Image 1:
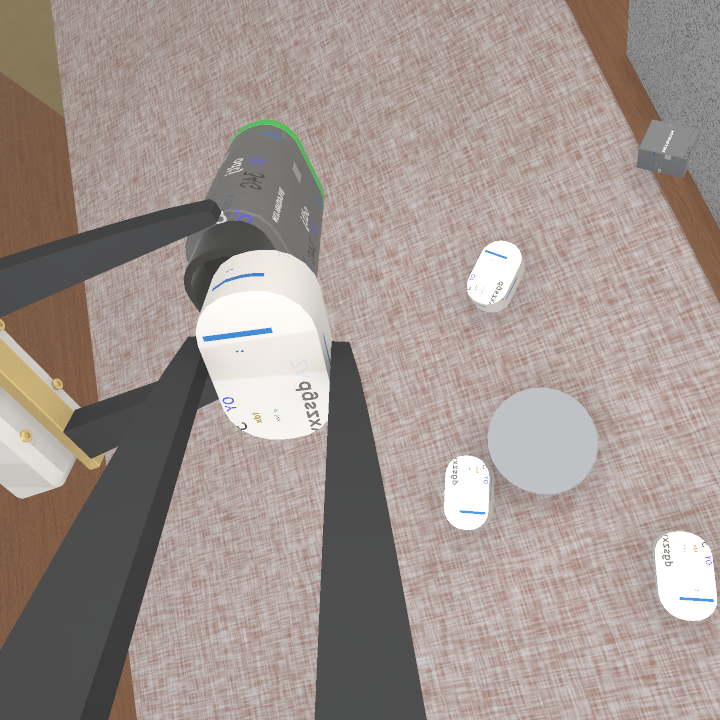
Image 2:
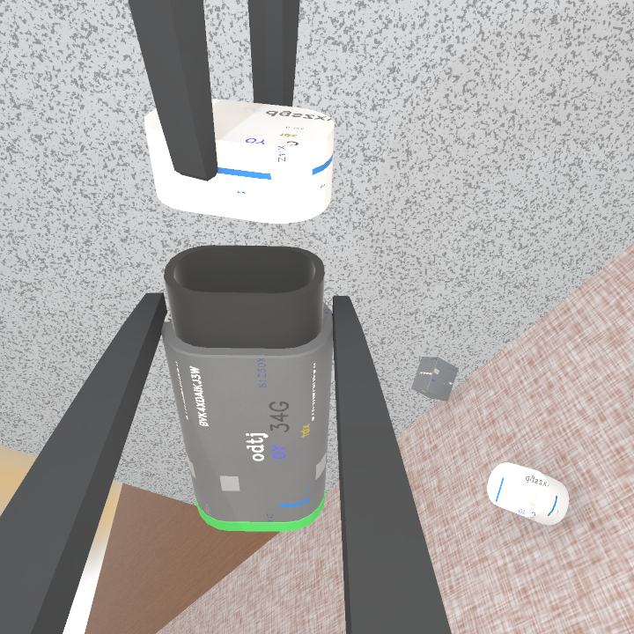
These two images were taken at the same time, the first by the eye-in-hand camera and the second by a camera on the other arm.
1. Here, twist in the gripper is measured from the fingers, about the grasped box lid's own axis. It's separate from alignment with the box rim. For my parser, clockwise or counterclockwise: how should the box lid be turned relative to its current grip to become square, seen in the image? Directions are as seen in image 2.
clockwise
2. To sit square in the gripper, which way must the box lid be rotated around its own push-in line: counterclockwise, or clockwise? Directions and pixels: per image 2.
It must be rotated clockwise, by 12 degrees.
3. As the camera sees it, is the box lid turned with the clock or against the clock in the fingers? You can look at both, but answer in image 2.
against
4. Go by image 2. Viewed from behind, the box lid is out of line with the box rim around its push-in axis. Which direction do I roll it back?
Counterclockwise
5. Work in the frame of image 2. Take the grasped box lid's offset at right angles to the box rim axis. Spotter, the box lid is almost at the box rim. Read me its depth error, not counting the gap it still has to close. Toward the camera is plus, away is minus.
-14.0 mm
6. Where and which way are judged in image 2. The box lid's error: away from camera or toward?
Away from the camera.
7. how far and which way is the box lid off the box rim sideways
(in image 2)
1.3 mm right
